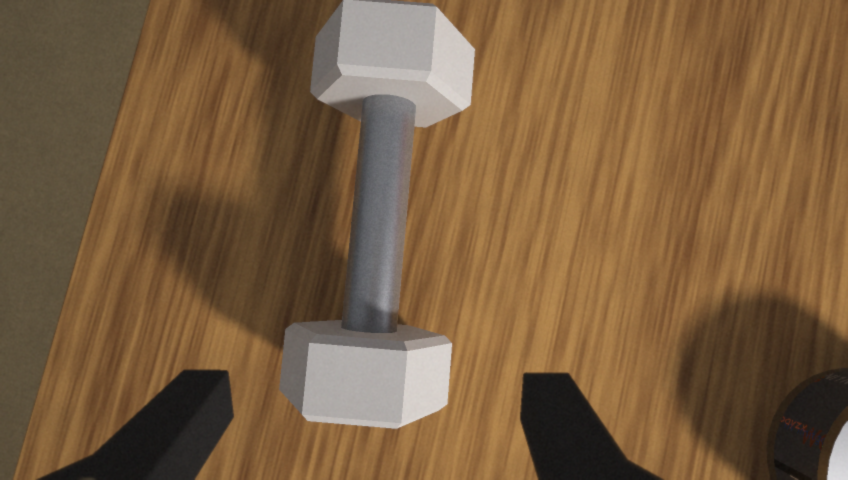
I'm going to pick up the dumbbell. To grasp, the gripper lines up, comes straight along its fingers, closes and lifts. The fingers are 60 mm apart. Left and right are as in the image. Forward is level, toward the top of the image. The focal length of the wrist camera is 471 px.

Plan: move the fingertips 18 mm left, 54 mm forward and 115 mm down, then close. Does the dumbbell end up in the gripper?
Yes.

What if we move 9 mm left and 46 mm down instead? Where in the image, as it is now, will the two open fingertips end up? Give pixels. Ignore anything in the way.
(263, 357) and (460, 358)

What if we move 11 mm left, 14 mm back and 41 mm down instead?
(250, 407) and (456, 409)

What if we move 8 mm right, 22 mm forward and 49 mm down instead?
(324, 282) and (515, 284)

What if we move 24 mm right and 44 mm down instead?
(371, 358) and (571, 359)

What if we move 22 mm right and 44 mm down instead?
(363, 358) and (563, 359)

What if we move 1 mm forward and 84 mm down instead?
(321, 337) and (477, 338)

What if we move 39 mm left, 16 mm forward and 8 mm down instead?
(77, 314) and (340, 316)

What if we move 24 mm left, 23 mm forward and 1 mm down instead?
(123, 284) and (404, 286)
